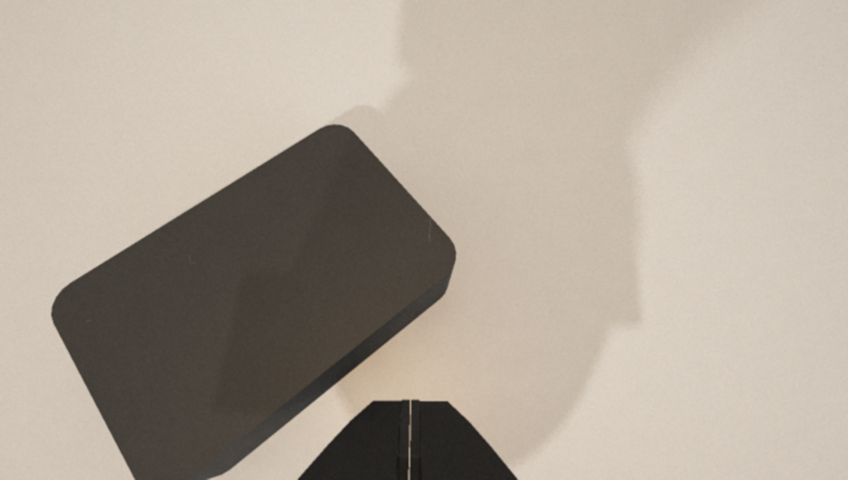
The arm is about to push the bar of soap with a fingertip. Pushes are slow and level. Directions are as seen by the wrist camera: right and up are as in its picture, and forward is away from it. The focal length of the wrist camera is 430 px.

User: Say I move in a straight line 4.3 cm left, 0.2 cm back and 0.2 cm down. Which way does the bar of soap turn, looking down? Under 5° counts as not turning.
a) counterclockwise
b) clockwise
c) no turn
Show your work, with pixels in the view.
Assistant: The push goes from [410, 409] to [240, 422].
In the view, it goes mostly left.
The center of mass is at [276, 291]. Projected to the push's height, it's at [281, 296].
The push's line passes below the center of mass.
Pushing left, below the center of mass, turns it clockwise.
Answer: b
